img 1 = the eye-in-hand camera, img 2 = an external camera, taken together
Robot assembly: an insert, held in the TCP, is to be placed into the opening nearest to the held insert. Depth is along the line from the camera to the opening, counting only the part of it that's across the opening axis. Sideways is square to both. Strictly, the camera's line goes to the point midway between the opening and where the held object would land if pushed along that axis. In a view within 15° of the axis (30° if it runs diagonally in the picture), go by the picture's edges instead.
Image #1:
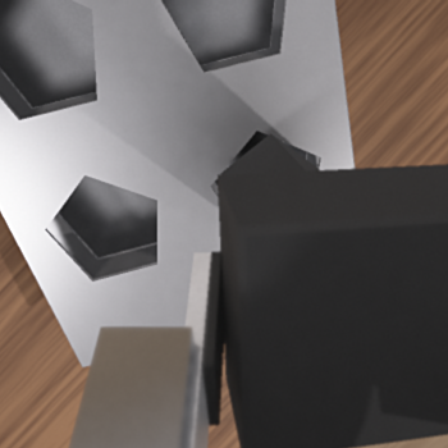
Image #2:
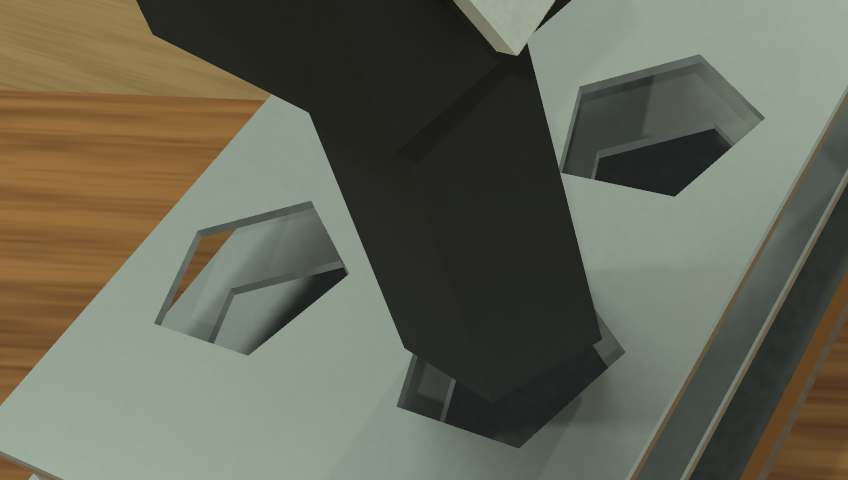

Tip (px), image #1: [270, 187]
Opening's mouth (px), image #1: [269, 189]
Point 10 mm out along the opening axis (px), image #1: [275, 200]
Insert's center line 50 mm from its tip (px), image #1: [315, 254]
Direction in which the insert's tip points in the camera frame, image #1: [-0.19, -0.49, 0.85]
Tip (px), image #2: [504, 318]
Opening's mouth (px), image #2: [505, 350]
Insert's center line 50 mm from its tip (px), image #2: [420, 56]
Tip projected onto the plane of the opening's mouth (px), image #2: [512, 339]
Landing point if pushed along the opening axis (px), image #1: [267, 182]
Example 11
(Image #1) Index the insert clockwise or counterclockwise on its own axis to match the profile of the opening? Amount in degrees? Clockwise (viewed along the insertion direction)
Counterclockwise, 13 degrees
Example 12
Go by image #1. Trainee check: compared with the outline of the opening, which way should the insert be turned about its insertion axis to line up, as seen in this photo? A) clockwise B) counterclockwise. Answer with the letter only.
B
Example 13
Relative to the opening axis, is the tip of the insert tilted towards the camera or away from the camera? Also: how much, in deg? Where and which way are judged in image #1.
Away, 1 degree
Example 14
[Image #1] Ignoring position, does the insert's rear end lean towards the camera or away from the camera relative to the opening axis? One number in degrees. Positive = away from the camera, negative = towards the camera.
-1
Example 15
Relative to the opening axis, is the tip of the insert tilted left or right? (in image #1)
Left
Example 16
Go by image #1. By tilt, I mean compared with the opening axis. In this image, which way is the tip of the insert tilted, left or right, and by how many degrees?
Left, 2 degrees
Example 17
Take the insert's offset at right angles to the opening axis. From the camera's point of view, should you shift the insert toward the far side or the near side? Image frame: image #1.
The far side
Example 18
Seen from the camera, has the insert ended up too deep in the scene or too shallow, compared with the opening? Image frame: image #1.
Too shallow
